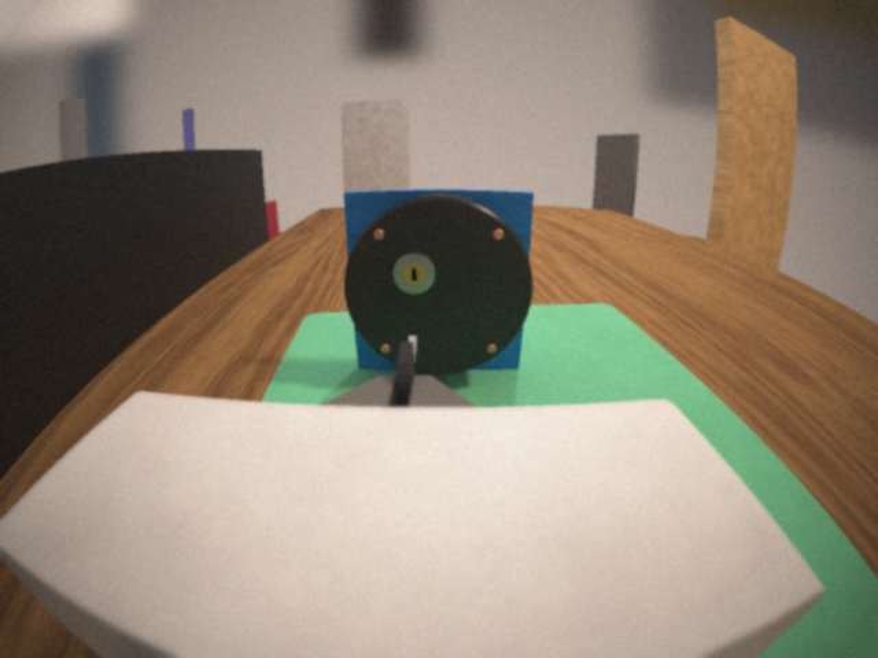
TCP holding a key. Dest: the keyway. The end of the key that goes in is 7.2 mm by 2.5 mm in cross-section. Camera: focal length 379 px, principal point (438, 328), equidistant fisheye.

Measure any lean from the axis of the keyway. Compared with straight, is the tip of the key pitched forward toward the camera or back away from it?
The tip is pitched back away from the camera.
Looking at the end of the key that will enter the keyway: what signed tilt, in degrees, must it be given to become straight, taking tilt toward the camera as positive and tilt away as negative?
2.2°
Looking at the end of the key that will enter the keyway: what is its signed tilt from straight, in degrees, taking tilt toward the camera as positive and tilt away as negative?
-2.2°
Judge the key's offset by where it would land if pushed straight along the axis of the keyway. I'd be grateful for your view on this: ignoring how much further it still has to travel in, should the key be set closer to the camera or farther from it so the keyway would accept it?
closer
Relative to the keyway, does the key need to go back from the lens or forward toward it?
Forward toward the lens, 4 mm.
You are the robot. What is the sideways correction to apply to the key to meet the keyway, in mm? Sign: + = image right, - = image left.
-5 mm
